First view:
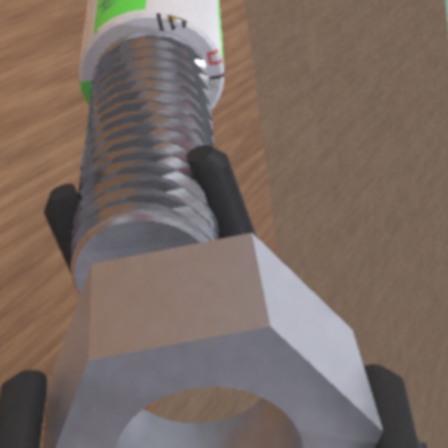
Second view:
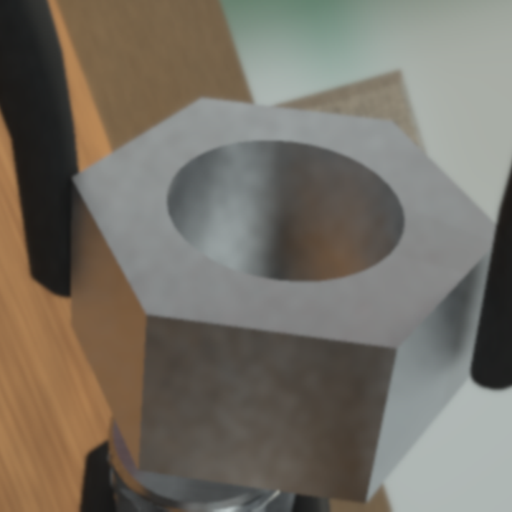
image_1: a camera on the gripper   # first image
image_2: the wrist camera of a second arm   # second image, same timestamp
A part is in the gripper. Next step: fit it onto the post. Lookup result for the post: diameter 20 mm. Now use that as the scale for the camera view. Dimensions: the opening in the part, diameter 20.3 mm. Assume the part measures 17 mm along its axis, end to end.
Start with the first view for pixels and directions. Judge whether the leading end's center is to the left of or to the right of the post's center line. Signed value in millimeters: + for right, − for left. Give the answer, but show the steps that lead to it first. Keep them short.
Leading end at (198, 357), post at (144, 275)
Gap along the axis ≈ 13.8 mm
Pushed straight on, it lands at (196, 279)
Its miss has a component of 52.0 px right
Scale that way ≈ 7.73 px/mm
Offset = 52.0 / 7.73 = 6.7 mm
Answer: +6.7

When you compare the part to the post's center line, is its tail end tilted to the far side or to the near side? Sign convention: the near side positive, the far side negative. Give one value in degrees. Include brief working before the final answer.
Leading end at (198, 357)
10 mm back along its center line: (204, 416)
If it were straight, that would be at (199, 423)
The difference has a component of 6.8 px to the near side
At about 6.27 px/mm, that's 6.8 / 6.27 = 1.1 mm
Its tail end leans asin(1.1 / 10) = 6° that way, so its leading end points to the far side
Answer: +6

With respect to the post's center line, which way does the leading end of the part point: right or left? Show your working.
Leading end at (198, 357)
10 mm back along its center line: (204, 416)
If it were straight, that would be at (199, 423)
The difference has a component of 4.3 px right
At about 9.0 px/mm, that's 4.3 / 9.0 = 0.5 mm
Its tail end leans asin(0.5 / 10) = 3° that way, so its leading end points left
Answer: Left

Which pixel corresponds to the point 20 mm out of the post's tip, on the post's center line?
(140, 393)

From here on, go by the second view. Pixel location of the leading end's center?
(266, 353)

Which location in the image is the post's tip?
(202, 426)

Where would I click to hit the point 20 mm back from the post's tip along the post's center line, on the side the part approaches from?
(198, 285)

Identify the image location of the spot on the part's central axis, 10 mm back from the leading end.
(277, 269)

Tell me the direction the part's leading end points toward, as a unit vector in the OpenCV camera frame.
[-0.07, 0.85, 0.52]

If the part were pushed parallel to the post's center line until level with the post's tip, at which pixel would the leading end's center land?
(264, 447)
